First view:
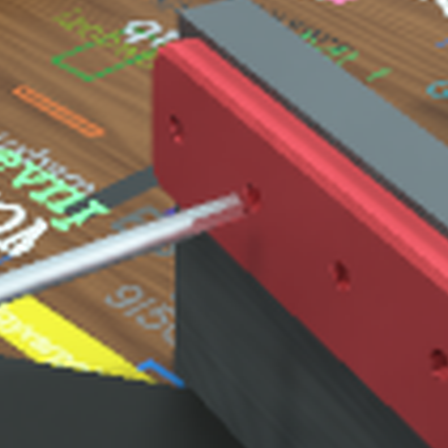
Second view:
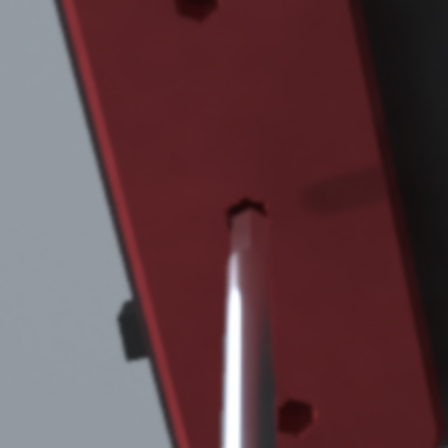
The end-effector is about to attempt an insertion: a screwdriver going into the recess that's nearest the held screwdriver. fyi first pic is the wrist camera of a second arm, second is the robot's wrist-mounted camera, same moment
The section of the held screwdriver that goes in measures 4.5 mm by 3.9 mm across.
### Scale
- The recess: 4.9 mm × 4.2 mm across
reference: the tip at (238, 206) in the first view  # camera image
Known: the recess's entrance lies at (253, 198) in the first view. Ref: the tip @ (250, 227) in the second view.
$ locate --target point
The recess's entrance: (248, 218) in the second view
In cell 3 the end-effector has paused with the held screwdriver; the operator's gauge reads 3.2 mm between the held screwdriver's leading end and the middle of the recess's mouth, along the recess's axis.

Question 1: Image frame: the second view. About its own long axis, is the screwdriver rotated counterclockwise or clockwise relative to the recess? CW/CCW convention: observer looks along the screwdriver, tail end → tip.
Clockwise
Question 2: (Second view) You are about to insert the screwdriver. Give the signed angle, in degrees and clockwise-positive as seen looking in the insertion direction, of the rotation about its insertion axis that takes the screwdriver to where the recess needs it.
-12°
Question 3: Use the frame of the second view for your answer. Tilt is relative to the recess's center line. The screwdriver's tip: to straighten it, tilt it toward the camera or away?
Toward, by 3°.
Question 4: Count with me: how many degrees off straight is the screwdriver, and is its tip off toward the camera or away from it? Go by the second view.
3 degrees, away from the camera.
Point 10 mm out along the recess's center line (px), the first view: (201, 214)
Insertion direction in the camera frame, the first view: [0.87, -0.24, 0.43]
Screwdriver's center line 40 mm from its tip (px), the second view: (250, 427)
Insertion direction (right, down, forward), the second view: [0.02, -0.30, 0.95]
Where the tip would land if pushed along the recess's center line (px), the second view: (250, 214)
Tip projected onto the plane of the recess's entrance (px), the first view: (255, 201)
